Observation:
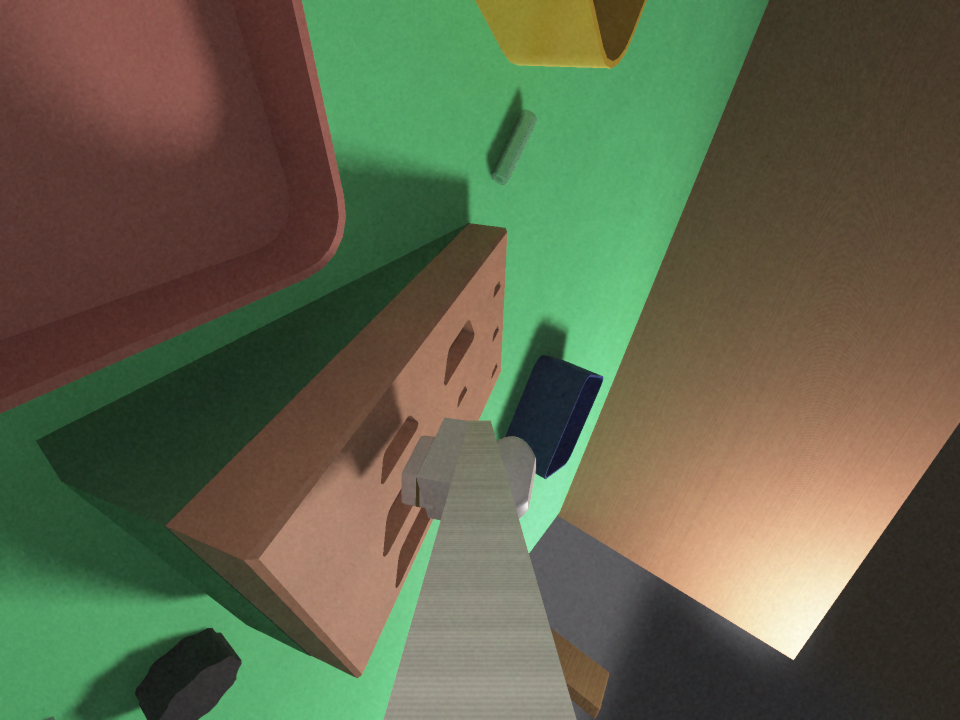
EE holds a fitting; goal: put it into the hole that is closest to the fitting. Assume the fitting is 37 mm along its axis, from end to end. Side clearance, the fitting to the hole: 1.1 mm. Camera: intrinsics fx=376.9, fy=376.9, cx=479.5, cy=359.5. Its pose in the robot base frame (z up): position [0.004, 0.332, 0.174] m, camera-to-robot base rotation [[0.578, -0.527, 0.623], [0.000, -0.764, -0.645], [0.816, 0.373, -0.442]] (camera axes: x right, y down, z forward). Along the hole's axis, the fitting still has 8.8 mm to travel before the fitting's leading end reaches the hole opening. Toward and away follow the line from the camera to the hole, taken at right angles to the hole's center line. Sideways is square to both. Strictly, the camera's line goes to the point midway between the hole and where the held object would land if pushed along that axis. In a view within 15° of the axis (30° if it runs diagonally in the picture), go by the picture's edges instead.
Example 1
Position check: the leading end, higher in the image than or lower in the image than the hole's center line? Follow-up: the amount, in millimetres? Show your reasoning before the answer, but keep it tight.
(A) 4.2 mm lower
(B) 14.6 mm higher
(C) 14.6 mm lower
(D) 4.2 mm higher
Leading end at (414, 462), hole at (399, 443)
Gap along the axis ≈ 8.8 mm
Pushed straight in, it lands at (389, 454)
Its miss has a component of 13.3 px down in the image
Scale that way ≈ 3.17 px/mm
Offset = 13.3 / 3.17 = 4.2 mm
Answer: A
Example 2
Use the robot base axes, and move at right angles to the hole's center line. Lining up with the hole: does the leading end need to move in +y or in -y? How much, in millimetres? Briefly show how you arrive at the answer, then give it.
Move down in the image ≈ -4.2 mm, along [-0.82, -0.52, 0.24]
Move away from the camera ≈ 4.6 mm, along [0.50, -0.85, -0.14]
y: -4.2 × -0.52 + 4.6 × -0.85 = -1.7 mm
Answer: 1.7 mm -y
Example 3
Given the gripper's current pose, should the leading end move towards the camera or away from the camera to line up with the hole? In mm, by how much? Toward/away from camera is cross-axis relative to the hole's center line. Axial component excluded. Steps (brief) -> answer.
Leading end at (414, 462), hole at (399, 443)
Gap along the axis ≈ 8.8 mm
Pushed straight in, it lands at (389, 454)
Its miss has a component of 5.5 px towards the camera
Scale that way ≈ 1.21 px/mm
Offset = 5.5 / 1.21 = 4.5 mm
Answer: 4.5 mm away
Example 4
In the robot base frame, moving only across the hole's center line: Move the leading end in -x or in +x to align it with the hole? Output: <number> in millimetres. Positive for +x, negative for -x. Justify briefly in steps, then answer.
Move down in the image ≈ -4.2 mm, along [-0.82, -0.52, 0.24]
Move away from the camera ≈ 4.6 mm, along [0.50, -0.85, -0.14]
x: -4.2 × -0.82 + 4.6 × 0.5 = 5.7 mm
Answer: 5.7
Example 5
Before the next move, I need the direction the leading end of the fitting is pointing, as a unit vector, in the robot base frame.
[-0.35, -0.10, -0.93]
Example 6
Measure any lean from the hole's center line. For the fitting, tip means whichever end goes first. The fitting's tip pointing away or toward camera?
away
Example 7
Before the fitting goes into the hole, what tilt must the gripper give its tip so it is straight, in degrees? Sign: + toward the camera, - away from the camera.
+3°
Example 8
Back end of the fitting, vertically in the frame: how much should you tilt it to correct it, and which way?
7°, down
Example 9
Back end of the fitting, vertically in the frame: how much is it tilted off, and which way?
7°, up
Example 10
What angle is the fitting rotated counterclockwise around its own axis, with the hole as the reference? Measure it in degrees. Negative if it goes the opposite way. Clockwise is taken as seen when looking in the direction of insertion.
-3
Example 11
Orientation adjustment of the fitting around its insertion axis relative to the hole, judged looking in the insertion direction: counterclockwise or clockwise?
counterclockwise
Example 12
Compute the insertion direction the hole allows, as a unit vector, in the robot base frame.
[-0.28, 0.00, -0.96]
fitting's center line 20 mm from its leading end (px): (475, 473)
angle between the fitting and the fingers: 74°
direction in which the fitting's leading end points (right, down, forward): [-0.96, -0.09, 0.26]
